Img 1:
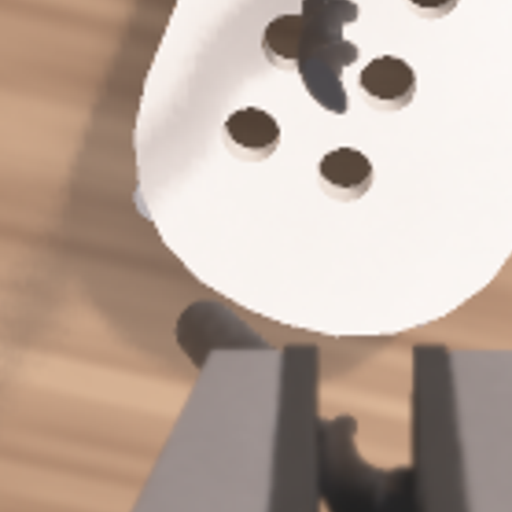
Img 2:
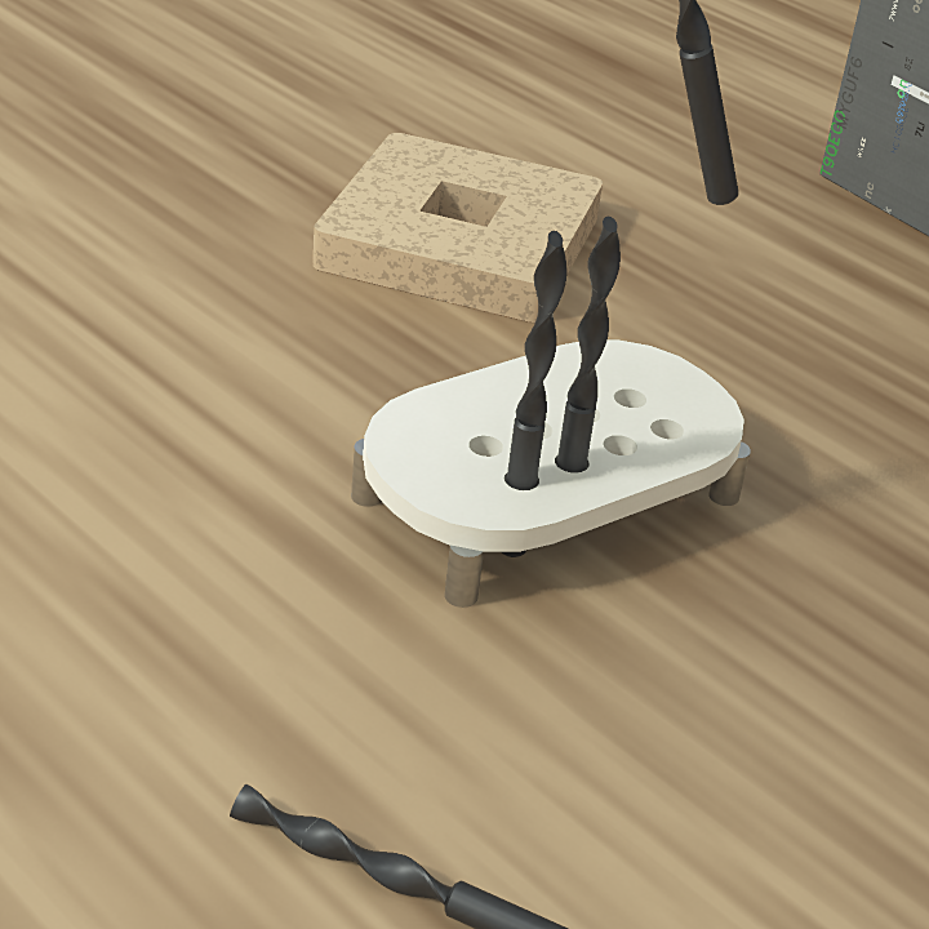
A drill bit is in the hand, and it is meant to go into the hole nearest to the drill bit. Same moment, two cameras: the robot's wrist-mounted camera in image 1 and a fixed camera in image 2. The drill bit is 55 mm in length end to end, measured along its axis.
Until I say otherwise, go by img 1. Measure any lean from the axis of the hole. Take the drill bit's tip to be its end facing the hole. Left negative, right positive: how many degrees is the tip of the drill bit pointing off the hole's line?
-11°
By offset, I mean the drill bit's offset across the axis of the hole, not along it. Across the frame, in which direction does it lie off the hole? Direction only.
left
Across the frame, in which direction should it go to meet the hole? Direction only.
right
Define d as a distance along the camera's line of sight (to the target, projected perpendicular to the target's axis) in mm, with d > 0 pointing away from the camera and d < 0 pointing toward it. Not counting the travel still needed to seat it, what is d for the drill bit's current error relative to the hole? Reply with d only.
1.2
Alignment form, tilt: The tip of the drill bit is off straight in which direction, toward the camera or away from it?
The tip is off straight by 17° away from the camera.
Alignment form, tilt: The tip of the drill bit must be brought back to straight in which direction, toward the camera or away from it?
The tip must be brought back 17° toward the camera.
